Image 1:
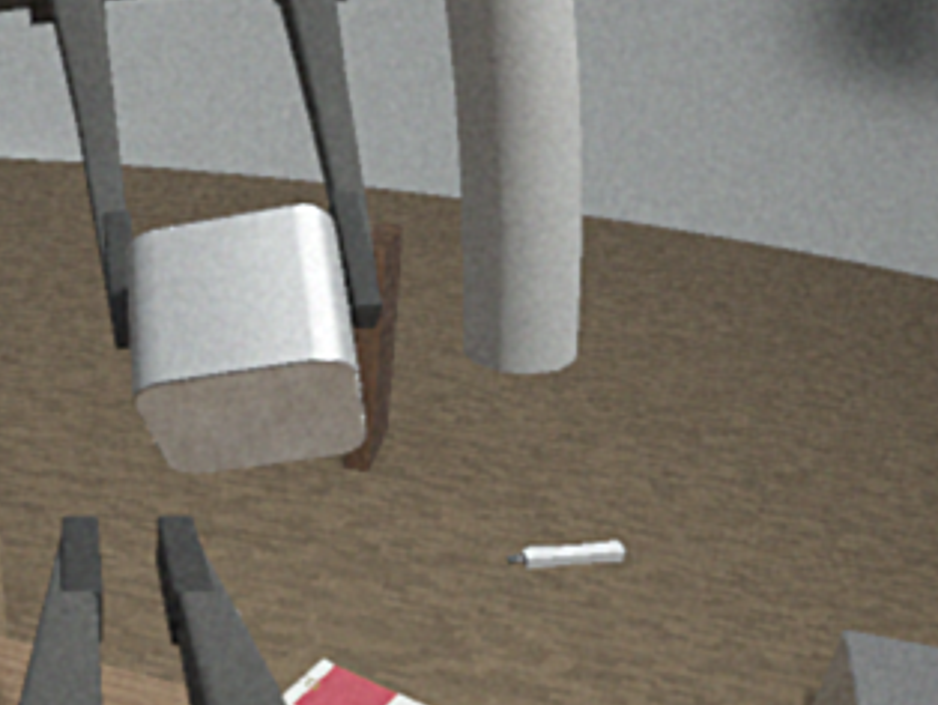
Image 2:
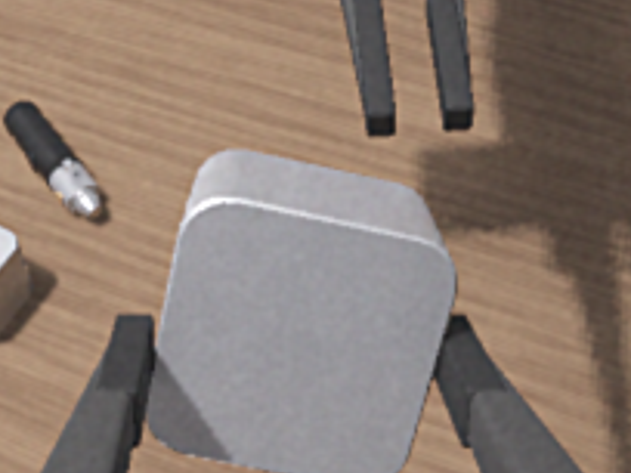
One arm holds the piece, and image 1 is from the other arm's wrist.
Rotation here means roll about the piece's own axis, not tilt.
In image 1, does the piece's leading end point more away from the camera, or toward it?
Toward

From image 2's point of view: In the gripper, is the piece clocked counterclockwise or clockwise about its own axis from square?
Clockwise
